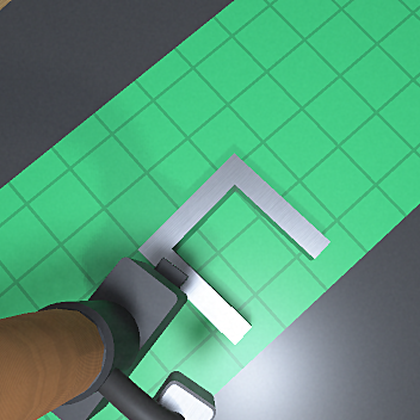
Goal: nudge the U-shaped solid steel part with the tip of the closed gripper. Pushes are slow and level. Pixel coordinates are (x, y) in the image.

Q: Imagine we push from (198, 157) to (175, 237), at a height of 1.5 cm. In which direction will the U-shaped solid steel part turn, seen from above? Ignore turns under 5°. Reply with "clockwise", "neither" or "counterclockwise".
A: counterclockwise
